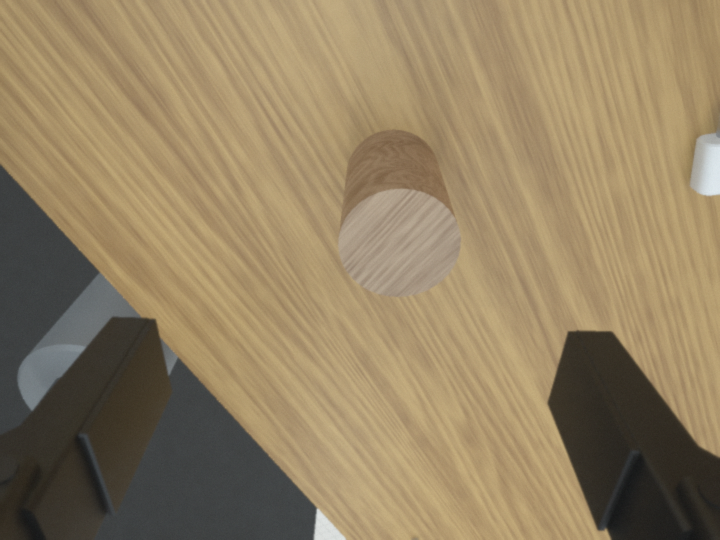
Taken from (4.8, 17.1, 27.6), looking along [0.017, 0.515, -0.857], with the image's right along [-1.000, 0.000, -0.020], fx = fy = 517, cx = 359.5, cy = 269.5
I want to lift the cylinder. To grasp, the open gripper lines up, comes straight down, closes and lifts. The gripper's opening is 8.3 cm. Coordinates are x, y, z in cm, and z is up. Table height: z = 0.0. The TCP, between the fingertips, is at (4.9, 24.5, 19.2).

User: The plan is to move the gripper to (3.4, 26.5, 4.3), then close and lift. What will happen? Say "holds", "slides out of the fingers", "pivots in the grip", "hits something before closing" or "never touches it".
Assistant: holds

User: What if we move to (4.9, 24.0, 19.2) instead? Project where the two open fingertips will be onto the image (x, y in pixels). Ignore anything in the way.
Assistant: (161, 341) and (560, 352)
